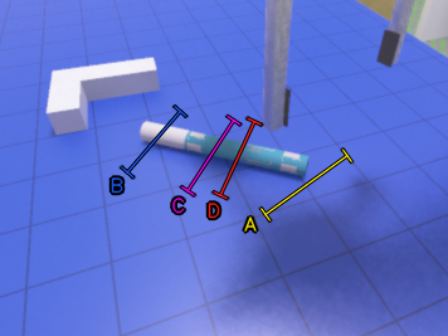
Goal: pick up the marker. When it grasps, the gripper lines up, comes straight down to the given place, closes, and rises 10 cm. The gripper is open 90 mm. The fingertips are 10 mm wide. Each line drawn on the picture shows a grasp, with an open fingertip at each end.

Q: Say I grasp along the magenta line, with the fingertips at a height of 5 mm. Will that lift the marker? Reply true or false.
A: true
